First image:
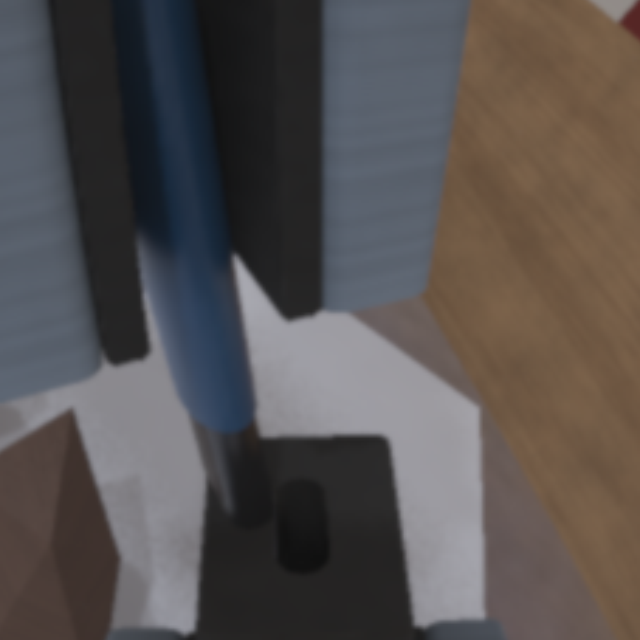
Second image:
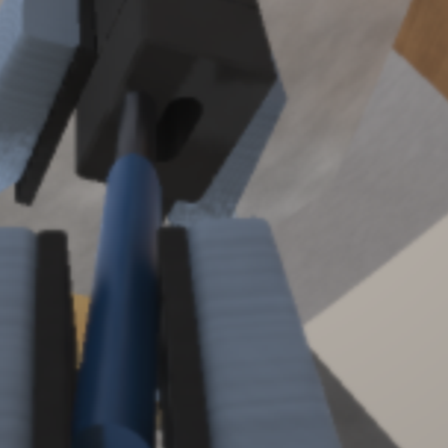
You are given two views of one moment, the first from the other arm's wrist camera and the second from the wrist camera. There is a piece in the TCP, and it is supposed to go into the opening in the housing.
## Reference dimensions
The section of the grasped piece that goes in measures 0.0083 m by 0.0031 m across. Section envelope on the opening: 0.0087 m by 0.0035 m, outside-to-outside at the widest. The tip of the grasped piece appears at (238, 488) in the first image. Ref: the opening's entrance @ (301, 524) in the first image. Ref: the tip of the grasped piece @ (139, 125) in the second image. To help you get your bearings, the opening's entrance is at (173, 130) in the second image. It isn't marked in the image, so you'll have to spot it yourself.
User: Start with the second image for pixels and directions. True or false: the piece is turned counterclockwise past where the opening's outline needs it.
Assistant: True
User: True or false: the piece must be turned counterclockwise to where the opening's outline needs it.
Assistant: False
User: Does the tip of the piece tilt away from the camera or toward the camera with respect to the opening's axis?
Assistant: away
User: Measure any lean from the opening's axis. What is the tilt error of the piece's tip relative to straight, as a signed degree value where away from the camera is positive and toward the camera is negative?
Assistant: +3°
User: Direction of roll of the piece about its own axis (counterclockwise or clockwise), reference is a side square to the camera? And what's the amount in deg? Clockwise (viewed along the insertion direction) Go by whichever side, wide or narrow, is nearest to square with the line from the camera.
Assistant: counterclockwise, 4 degrees
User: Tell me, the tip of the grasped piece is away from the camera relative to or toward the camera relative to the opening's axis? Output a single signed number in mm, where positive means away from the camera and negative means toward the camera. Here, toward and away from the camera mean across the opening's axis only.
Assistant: -3.0
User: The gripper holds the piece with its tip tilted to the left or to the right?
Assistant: The tip is tilted to the right.
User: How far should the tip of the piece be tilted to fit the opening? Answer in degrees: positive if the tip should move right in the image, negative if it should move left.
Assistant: -6°
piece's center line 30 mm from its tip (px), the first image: (134, 35)
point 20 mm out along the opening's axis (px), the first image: (295, 257)
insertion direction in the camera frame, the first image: [0.00, 0.77, 0.64]
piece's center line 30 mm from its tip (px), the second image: (115, 420)
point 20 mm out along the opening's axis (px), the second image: (193, 307)
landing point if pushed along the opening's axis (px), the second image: (137, 109)
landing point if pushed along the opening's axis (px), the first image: (240, 510)
